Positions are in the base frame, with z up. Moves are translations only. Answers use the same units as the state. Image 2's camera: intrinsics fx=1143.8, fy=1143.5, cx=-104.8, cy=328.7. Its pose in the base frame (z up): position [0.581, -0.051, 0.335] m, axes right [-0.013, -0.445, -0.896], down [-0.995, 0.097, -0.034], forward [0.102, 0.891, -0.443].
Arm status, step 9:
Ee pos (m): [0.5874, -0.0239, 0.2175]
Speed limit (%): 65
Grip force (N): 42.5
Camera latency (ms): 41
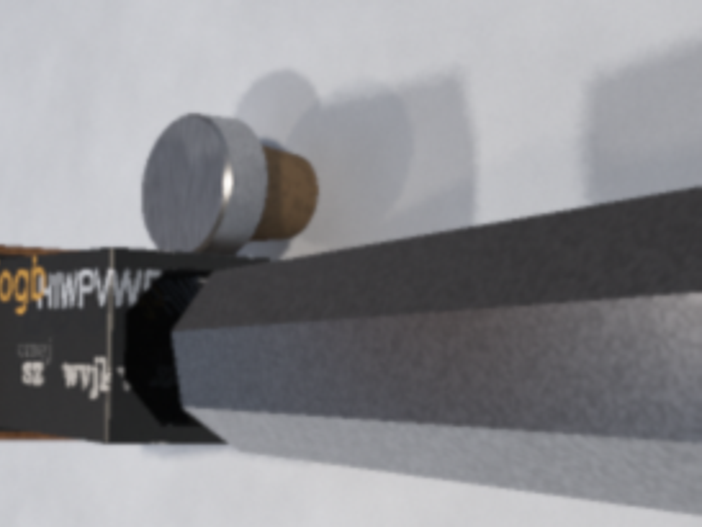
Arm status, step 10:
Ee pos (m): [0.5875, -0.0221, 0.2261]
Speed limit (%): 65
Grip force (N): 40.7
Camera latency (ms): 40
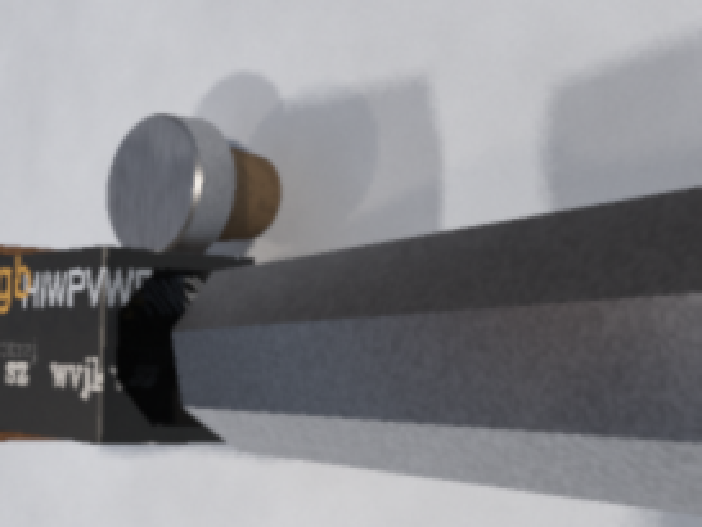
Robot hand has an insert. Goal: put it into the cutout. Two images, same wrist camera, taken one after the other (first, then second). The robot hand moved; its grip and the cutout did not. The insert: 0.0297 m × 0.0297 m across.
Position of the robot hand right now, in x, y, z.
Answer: [0.5875, -0.0221, 0.2261]

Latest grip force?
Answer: 40.7 N

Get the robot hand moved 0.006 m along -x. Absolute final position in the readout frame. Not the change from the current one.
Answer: [0.5815, -0.0221, 0.2261]
